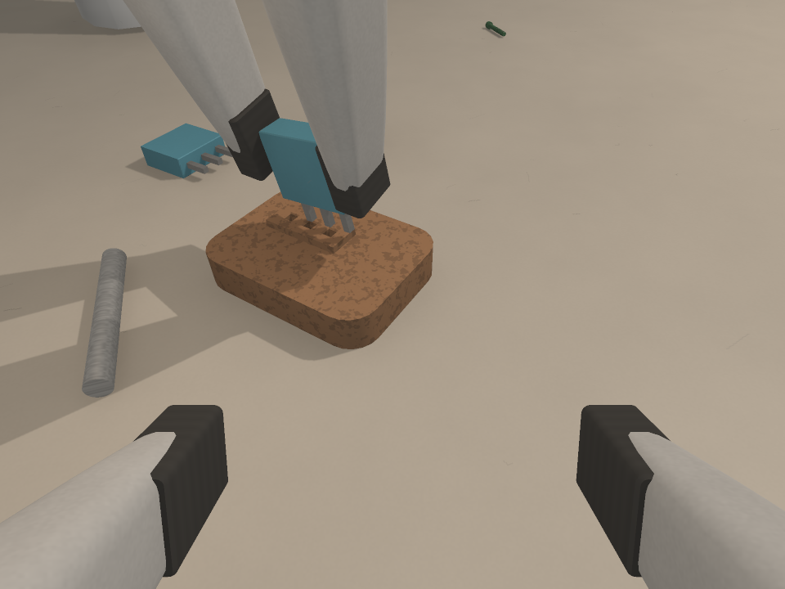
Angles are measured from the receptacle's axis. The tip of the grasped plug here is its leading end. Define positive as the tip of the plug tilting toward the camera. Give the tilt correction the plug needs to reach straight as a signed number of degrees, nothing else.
-2

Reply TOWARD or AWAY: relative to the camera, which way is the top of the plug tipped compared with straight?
AWAY

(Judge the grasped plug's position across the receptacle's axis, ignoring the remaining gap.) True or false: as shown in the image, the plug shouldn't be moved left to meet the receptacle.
False

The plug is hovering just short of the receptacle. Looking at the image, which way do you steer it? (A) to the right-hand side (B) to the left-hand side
B

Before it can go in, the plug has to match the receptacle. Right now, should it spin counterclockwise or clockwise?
counterclockwise

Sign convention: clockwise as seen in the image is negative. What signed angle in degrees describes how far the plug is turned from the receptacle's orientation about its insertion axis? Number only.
-3

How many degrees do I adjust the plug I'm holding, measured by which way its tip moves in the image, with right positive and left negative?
-9°

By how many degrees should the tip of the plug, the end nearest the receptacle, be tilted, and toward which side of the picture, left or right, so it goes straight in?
9° to the left

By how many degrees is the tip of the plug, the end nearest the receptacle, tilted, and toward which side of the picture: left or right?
9° to the right

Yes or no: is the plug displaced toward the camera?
Yes

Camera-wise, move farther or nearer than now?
Farther

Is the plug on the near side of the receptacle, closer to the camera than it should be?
Yes
